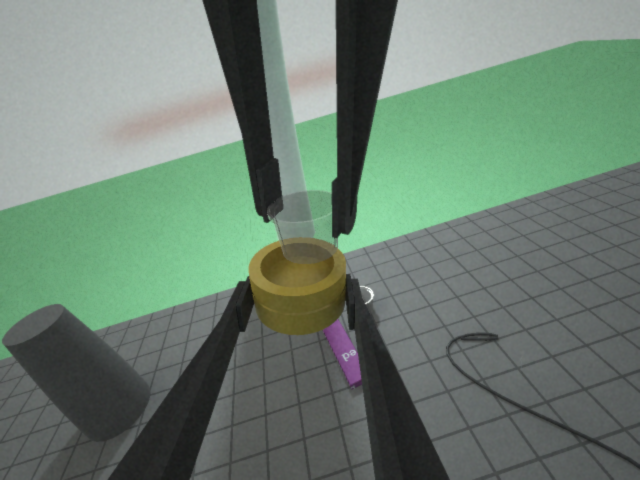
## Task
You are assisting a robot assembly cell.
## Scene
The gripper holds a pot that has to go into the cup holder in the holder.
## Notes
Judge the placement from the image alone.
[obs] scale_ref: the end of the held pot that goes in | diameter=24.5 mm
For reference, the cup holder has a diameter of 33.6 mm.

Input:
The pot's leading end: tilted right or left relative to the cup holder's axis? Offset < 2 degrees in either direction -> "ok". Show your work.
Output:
Leading end at [310, 247]
20 mm back along its center line: [304, 207]
If it were straight, that would be at [308, 207]
The difference has a component of 4.0 px left
At about 2.44 px/mm, that's 4.0 / 2.44 = 1.6 mm
Its tail end leans asin(1.6 / 20) = 5° that way, so its leading end points right
Final answer: Right
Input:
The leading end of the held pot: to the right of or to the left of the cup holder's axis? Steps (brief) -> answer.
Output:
Leading end at [310, 247], cup holder at [297, 263]
Gap along the axis ≈ 8.0 mm
Pushed straight in, it lands at [311, 262]
Its miss has a component of 13.8 px right
Scale that way ≈ 2.2 px/mm
Offset = 13.8 / 2.2 = 6.3 mm
Final answer: Right
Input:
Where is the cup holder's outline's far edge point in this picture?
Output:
[296, 243]
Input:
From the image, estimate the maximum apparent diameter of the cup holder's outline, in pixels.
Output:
74 px
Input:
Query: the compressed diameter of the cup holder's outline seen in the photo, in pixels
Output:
44 px
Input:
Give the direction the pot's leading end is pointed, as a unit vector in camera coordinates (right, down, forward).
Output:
[0.11, 0.85, 0.52]
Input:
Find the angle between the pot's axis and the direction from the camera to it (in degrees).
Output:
58 degrees
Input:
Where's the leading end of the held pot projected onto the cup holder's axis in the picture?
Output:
[296, 248]
